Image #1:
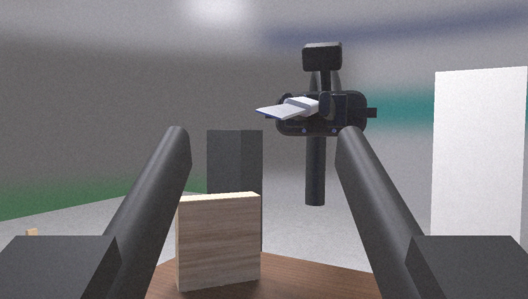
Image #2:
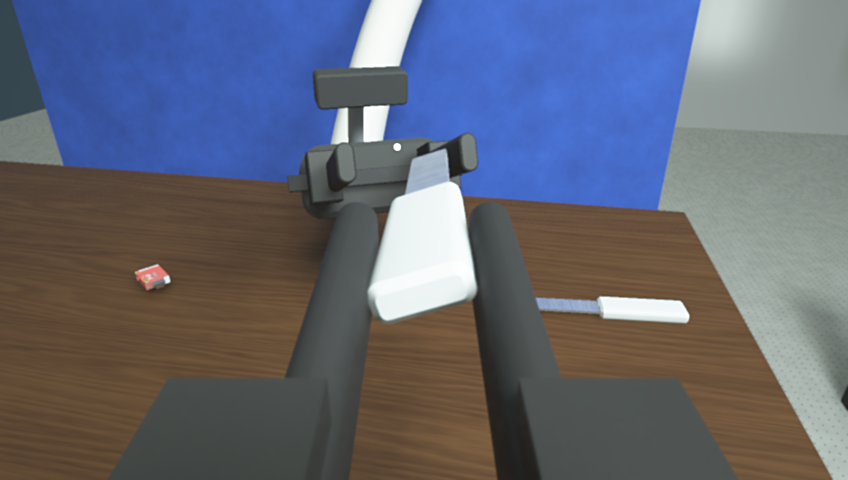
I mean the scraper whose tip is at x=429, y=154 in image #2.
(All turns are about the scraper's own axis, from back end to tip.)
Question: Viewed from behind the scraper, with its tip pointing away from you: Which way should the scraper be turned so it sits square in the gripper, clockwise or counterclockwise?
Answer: Clockwise
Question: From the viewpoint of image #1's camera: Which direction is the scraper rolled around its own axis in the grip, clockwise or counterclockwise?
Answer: Clockwise
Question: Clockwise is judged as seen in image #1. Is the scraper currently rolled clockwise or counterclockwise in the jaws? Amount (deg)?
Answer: Clockwise, 18.0°
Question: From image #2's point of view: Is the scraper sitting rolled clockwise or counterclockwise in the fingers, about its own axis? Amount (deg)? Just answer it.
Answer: Counterclockwise, 18.0°
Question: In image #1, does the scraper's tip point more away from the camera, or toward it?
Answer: Toward
